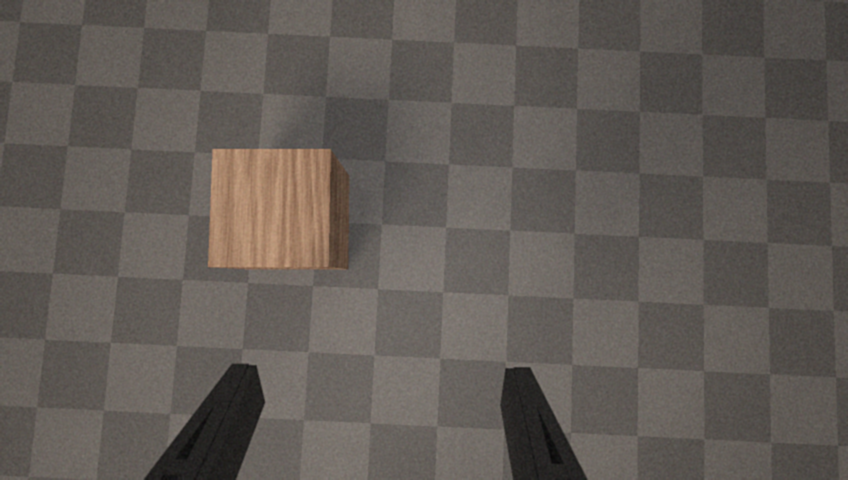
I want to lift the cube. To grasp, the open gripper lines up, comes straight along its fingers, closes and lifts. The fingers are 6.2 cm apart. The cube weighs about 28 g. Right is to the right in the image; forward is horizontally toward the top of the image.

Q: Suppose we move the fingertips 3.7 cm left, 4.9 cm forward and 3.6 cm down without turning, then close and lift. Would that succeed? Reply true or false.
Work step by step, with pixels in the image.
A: Open fingertips: (196, 215) and (375, 217)
Their height above the table: 1.6 cm
Way in: clear.
The fingers overlap it by 2.6 cm from their tips.
Width at the pads: 3.5 cm
Once gripped, the pads press on it head-on.
Weight: about 28 g
Center of mass: (287, 215)
The pads can hold that.
Answer: true

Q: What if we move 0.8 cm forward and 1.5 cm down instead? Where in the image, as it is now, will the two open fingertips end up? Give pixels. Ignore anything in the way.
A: (280, 342) and (493, 345)

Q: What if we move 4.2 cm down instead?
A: (304, 355) and (481, 357)
